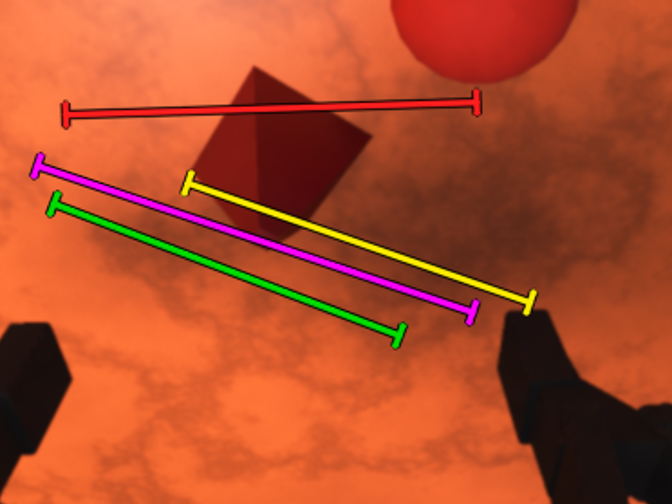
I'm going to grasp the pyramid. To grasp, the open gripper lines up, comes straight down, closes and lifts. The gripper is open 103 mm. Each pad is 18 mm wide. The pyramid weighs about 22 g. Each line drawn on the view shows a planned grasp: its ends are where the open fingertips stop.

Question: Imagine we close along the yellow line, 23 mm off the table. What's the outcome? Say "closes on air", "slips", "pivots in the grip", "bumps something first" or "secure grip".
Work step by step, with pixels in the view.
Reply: Open fingertips: (187, 183) and (530, 302)
Way in: clear.
The fingers overlap it by 18 mm from their tips.
Width at the pads: 19 mm
Once gripped, the pads press on it about 25° from head-on.
Weight: about 22 g
Center of mass: (276, 173), 3 mm horizontally from the middle of where it's gripped
The pads can hold that.
Answer: secure grip
